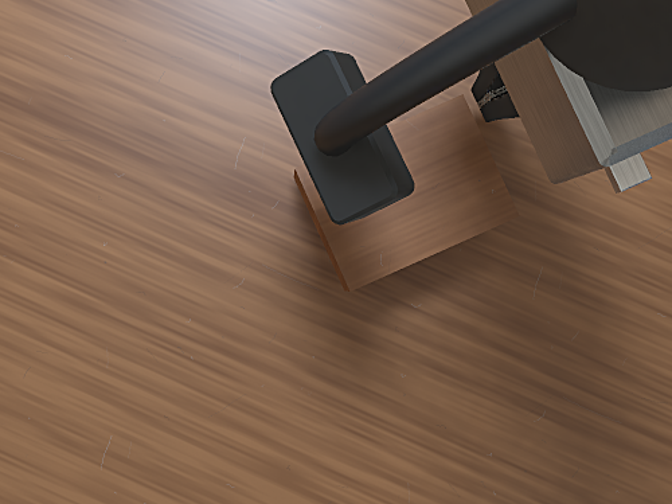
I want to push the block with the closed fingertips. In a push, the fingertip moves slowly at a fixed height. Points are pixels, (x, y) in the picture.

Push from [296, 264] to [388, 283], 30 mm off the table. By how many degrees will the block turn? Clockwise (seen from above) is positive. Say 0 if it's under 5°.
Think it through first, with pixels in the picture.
In the picture, it goes mostly right.
The center of mass is at [401, 195]. Projected to the push's height, it's at [405, 193].
The push's line passes below the center of mass.
Pushing right, below the center of mass, turns it counterclockwise.
Answer: -26
